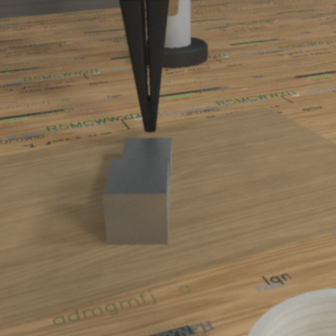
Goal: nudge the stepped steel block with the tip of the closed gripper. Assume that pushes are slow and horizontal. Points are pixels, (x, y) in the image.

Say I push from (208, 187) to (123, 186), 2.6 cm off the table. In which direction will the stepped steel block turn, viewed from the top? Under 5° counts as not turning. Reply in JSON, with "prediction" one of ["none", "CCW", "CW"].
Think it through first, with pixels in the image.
In the image, it goes mostly left.
The center of mass is at (142, 185). Projected to the push's height, it's at (141, 169).
The push's line passes below the center of mass.
Pushing left, below the center of mass, turns it clockwise.
Answer: {"prediction": "CW"}
